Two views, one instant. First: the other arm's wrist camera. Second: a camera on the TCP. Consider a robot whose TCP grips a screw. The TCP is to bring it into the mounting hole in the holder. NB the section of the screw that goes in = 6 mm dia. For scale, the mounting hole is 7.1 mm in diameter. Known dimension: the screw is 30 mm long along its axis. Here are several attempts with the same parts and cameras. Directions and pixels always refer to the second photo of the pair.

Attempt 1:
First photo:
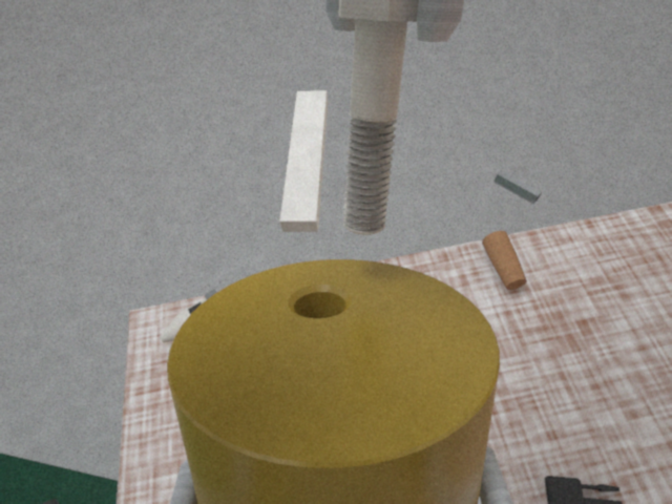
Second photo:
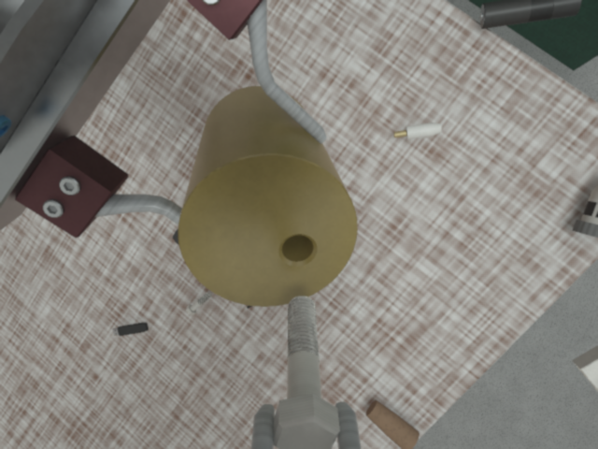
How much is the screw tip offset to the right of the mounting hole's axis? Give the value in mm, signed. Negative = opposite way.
-1.6
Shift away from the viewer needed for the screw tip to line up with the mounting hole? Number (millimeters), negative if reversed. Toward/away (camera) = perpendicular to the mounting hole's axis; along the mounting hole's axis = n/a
-8.5
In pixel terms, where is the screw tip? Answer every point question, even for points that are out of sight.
(301, 305)

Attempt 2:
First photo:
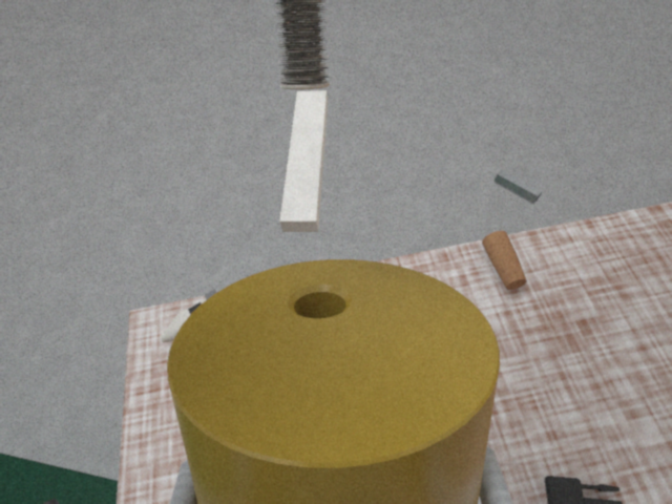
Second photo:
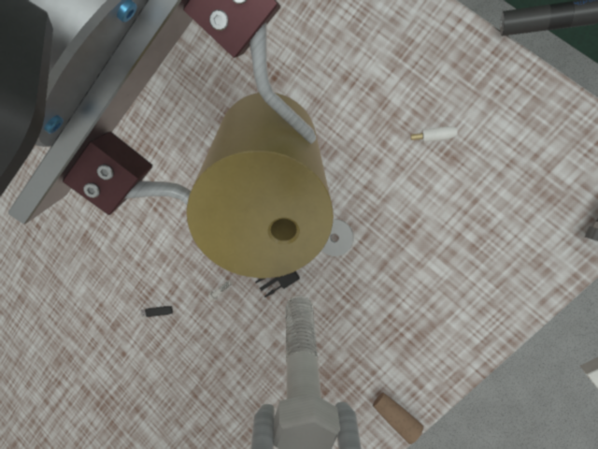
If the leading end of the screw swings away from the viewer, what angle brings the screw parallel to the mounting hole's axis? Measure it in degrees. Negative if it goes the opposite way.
0
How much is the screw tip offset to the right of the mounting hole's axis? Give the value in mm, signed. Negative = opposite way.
3.1
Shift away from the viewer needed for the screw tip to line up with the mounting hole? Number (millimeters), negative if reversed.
-2.3
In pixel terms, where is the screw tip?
(299, 305)

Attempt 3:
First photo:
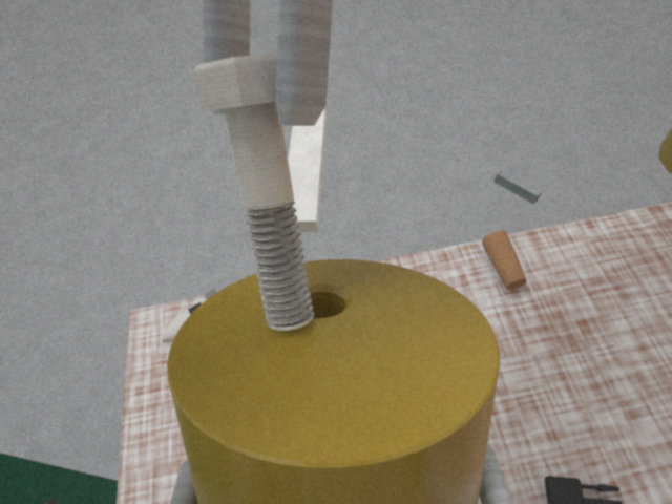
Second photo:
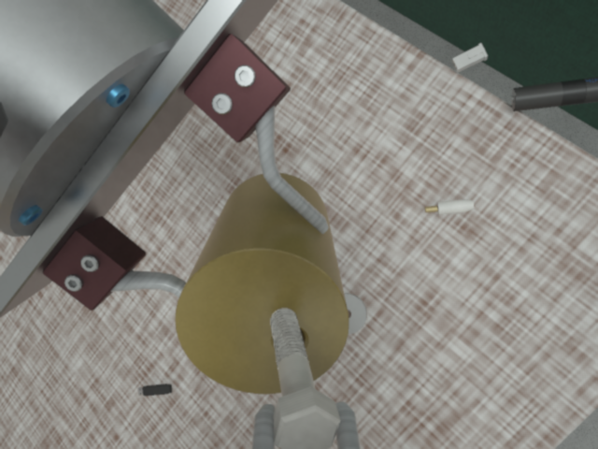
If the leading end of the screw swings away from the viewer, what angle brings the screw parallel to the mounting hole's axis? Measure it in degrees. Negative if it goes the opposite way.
0
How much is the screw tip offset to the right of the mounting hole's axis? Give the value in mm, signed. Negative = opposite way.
-1.6
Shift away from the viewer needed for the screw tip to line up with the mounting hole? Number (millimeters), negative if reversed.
6.1
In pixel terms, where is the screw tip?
(283, 318)

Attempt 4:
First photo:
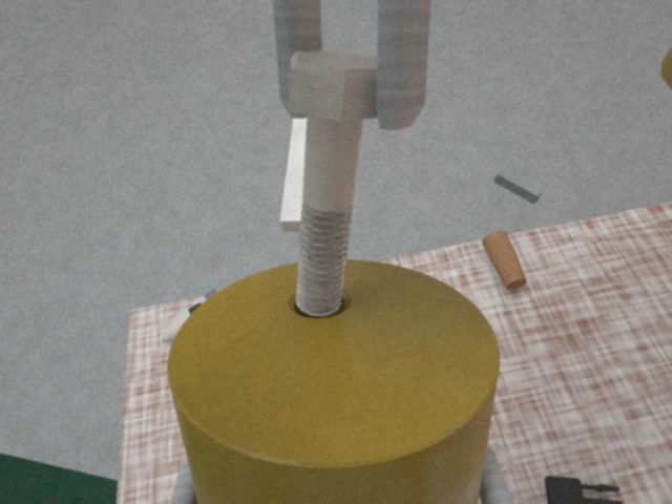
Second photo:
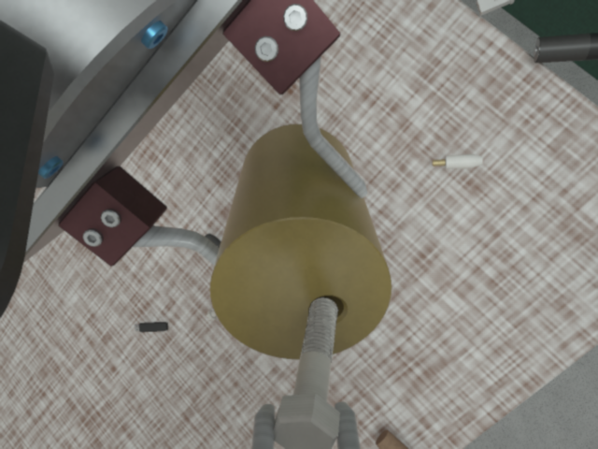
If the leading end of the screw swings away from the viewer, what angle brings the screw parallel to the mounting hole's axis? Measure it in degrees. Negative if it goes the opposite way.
-2
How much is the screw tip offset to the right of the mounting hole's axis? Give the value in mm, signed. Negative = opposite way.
-0.8
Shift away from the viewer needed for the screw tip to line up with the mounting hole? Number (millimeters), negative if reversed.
1.3
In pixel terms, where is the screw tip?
(323, 308)

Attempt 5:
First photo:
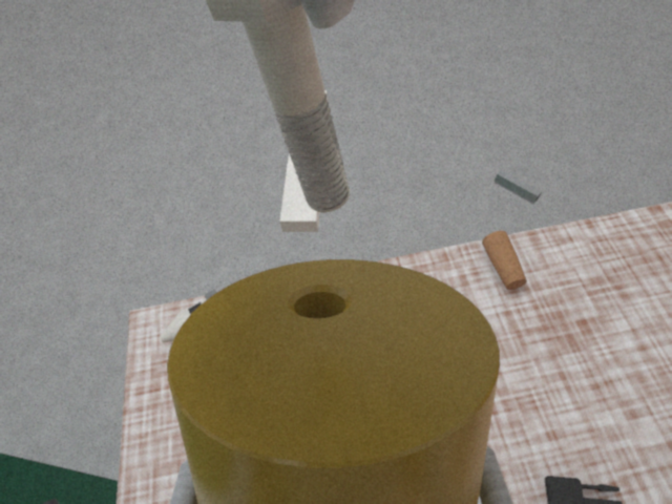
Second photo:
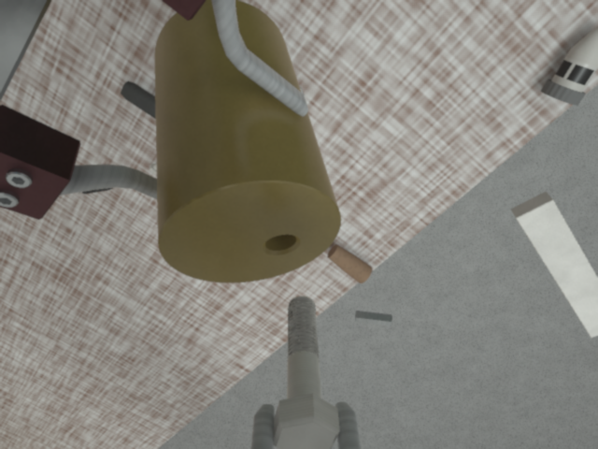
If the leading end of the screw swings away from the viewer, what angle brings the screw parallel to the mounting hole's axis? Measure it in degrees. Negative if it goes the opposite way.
-27
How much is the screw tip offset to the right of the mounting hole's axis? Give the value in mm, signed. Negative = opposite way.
1.5
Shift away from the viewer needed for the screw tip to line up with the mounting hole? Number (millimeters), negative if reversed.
-4.5
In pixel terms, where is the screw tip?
(301, 305)
